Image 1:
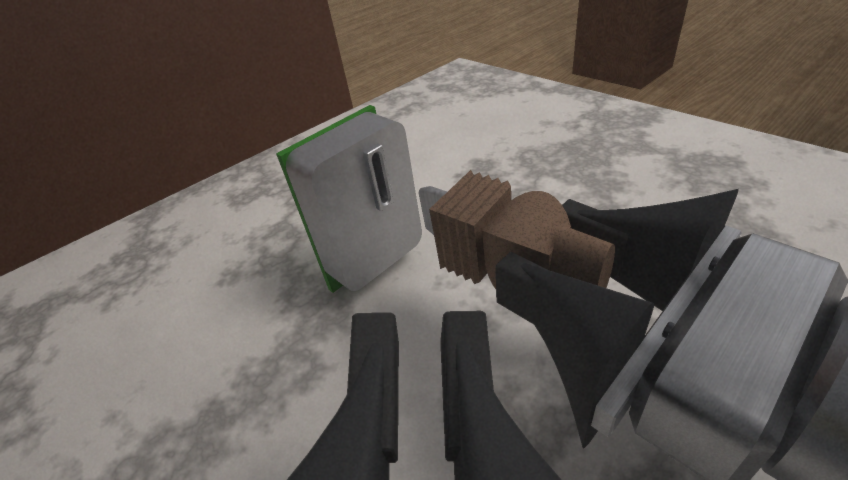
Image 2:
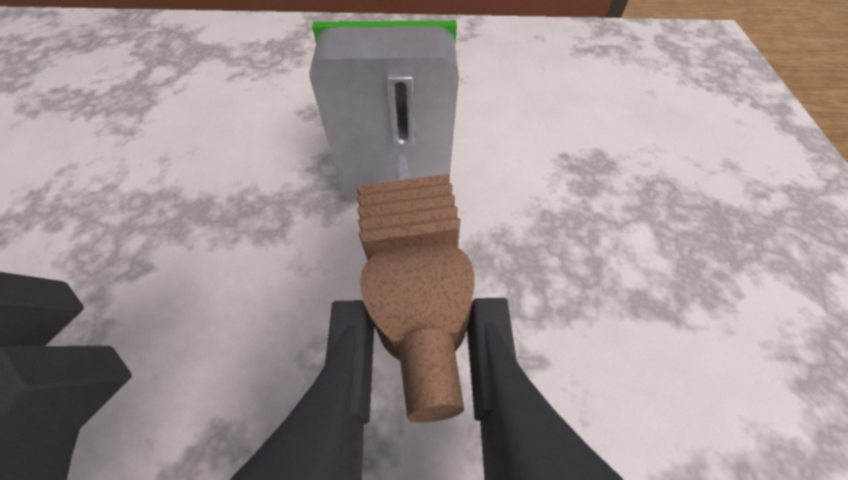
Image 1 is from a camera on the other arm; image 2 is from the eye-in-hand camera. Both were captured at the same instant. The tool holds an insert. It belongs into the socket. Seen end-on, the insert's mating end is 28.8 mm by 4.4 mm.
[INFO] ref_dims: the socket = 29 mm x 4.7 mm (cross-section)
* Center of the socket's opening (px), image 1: (381, 179)
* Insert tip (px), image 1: (424, 208)
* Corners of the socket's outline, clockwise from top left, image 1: (372, 156), (379, 152), (390, 200), (383, 204)
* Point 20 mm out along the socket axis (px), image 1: (409, 193)
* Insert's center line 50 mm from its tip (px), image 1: (521, 244)
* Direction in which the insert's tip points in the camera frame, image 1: [-0.78, -0.33, 0.53]
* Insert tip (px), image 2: (402, 176)
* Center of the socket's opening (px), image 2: (401, 115)
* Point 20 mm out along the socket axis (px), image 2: (401, 149)
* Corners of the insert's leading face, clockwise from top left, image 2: (394, 155), (404, 153), (408, 195), (400, 196)
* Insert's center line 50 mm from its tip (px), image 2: (419, 295)
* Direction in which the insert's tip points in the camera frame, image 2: [-0.14, -0.83, 0.53]
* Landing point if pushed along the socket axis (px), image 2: (402, 125)
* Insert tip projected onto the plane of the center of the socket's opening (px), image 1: (383, 188)
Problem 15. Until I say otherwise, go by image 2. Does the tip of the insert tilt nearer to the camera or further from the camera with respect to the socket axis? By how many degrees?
Further, 0.8°
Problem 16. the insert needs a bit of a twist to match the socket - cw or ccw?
cw
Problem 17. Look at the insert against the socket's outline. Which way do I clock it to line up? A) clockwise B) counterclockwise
A
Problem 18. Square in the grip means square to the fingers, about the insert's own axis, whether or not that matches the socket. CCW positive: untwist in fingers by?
-2.2°
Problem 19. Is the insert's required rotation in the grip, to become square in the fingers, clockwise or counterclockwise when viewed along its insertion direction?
Clockwise
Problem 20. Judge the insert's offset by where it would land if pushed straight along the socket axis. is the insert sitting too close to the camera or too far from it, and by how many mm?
too far from the camera, 5.4 mm
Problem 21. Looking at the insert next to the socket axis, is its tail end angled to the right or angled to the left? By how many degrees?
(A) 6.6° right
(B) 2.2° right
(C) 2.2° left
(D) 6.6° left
A
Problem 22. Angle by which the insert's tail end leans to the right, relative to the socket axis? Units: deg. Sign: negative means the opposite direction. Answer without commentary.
+6.6
